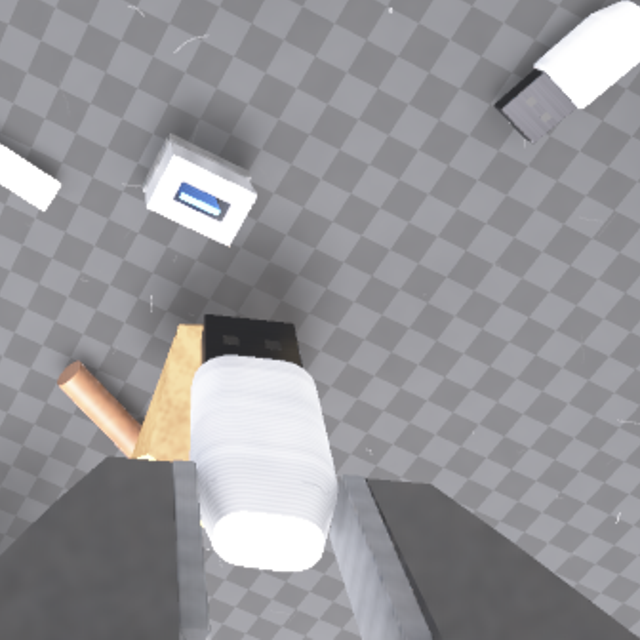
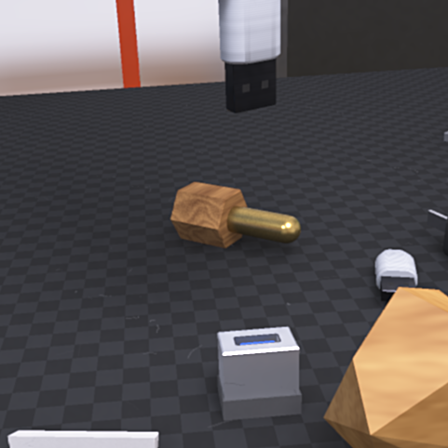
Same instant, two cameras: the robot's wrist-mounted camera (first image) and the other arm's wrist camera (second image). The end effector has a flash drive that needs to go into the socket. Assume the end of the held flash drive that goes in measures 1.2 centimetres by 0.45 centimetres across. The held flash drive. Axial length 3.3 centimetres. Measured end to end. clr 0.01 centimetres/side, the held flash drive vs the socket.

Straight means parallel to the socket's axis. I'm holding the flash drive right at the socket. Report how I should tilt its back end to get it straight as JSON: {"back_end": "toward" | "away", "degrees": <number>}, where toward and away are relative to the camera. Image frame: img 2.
{"back_end": "away", "degrees": 9}
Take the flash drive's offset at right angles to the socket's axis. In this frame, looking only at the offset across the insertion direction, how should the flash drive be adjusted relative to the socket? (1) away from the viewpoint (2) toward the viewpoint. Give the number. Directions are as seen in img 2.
2
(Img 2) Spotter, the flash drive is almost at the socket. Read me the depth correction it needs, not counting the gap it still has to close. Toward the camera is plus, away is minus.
+1.0 mm
